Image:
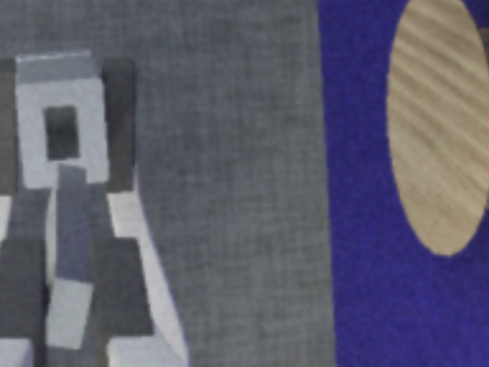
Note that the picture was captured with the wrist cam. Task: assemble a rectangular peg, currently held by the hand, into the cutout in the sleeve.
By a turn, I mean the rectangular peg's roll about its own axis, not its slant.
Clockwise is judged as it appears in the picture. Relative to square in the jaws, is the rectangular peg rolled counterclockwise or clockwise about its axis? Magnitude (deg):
11.5 deg clockwise
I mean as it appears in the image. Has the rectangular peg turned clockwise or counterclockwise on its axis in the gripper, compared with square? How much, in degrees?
11.5 deg clockwise
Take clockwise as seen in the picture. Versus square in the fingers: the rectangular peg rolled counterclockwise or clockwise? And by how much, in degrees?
11.5 deg clockwise
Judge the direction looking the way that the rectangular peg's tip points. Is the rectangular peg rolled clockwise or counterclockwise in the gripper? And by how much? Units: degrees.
11.5 deg clockwise
